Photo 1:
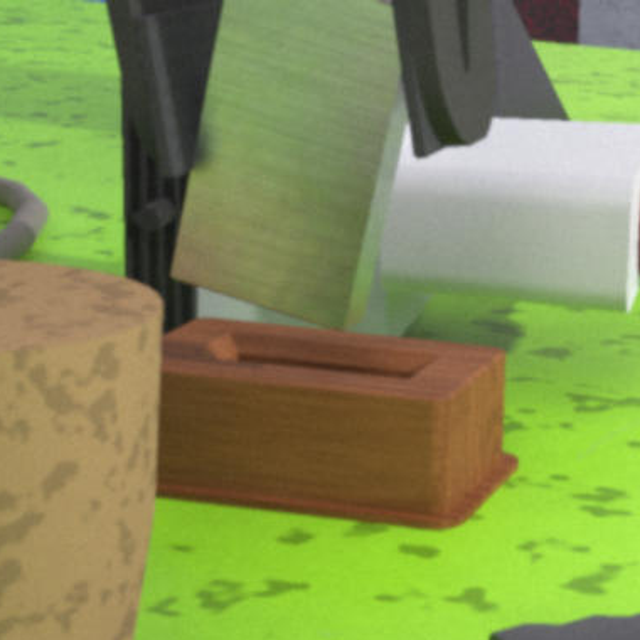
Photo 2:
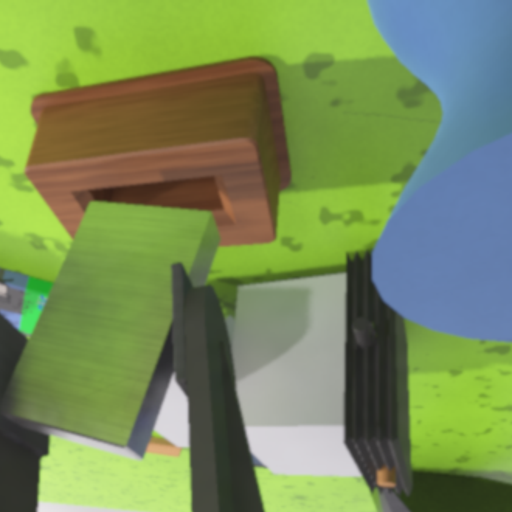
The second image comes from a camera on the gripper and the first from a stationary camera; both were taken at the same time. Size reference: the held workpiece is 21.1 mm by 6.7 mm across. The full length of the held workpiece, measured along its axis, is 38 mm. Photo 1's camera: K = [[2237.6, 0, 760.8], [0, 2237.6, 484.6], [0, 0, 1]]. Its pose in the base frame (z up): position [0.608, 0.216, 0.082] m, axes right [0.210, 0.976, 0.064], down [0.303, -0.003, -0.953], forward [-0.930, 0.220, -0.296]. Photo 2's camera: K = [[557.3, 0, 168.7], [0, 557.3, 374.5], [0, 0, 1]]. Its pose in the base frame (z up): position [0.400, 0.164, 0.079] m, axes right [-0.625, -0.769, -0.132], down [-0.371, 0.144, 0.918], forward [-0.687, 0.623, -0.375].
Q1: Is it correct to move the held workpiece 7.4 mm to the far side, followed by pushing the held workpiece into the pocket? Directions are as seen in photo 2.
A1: No. Tilt the held workpiece's tail end 10° right and 6° to the near side, pivoting on its tip. Then make that move, and push it straight in.
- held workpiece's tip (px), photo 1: (267, 300)
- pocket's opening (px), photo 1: (316, 354)
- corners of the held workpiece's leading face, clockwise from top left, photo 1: (170, 278), (194, 268), (362, 321), (342, 333)
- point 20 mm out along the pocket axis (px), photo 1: (316, 187)
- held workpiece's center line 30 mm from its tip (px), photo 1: (320, 46)
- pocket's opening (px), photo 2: (154, 208)
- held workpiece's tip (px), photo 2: (155, 218)
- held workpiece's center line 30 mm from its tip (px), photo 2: (87, 388)
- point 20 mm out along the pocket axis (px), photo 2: (137, 306)
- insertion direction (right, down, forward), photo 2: [0.13, -0.92, 0.37]
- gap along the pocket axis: 7.6 mm
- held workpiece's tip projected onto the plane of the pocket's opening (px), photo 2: (162, 180)
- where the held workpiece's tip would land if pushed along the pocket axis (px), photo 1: (267, 364)
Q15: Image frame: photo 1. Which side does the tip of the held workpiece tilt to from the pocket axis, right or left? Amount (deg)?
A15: left, 11°
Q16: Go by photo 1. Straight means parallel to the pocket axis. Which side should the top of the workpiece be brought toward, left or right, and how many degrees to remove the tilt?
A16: Left, 11°
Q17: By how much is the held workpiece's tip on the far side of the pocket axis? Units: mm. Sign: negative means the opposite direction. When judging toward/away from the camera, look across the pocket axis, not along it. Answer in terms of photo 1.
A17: -4.8
